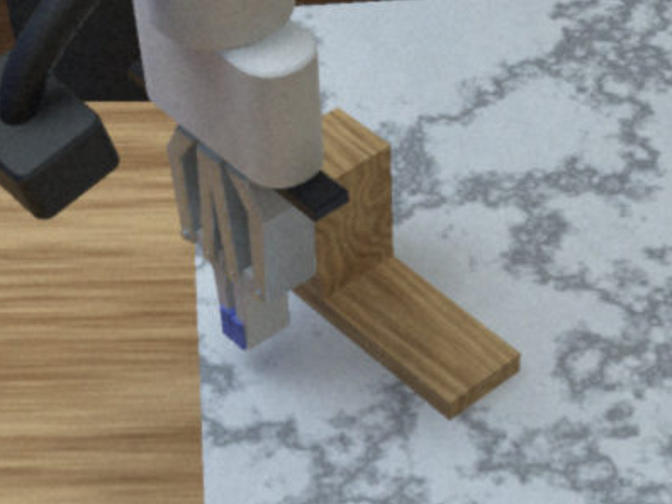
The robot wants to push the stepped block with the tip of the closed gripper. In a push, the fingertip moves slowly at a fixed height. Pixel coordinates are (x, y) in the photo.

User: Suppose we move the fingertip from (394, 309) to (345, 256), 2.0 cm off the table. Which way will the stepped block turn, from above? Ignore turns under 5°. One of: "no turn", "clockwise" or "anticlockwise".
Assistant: no turn
